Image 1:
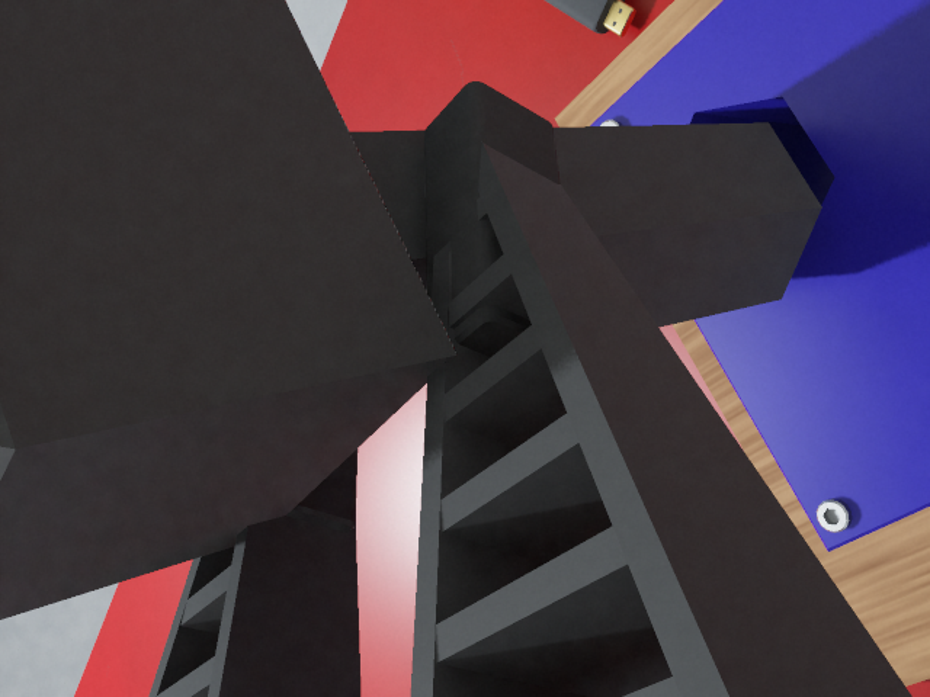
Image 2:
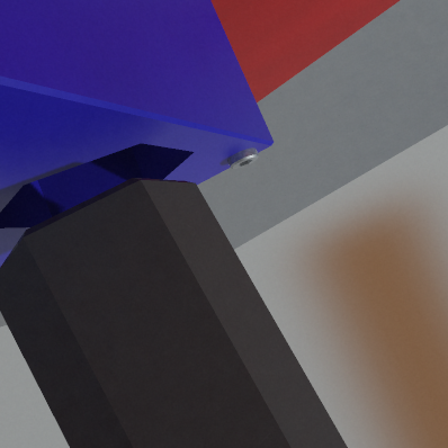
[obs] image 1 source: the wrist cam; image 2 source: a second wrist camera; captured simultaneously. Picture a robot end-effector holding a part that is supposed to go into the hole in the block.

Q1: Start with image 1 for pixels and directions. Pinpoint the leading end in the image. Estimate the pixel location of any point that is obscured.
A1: (735, 215)

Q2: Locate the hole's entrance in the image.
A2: (741, 188)

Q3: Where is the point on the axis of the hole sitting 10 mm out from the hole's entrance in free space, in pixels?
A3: (715, 187)

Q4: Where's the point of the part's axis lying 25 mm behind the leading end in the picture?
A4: (649, 226)

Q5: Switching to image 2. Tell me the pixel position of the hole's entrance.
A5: (94, 188)

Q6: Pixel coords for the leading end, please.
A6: (93, 226)

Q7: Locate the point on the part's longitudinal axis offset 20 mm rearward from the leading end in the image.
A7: (151, 334)

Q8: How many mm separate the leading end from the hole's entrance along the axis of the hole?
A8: 7.4 mm

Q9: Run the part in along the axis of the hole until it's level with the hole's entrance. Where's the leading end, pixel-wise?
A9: (76, 186)

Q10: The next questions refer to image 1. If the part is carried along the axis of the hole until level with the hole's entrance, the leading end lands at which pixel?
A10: (754, 215)

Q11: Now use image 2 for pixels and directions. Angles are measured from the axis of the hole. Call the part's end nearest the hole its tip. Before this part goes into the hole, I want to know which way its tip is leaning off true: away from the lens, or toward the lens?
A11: Away from the lens

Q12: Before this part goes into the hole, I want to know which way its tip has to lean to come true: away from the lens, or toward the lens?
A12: Toward the lens

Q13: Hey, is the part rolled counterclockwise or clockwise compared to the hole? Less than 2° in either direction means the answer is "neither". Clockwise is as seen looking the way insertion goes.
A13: neither

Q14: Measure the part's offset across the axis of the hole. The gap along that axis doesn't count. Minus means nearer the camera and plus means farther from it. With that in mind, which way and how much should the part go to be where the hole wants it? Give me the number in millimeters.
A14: +5.2 mm

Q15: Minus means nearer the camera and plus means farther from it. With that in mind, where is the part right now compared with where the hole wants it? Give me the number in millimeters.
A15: -5.2 mm

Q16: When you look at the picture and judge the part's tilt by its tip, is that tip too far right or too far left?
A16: The tip is too far left.
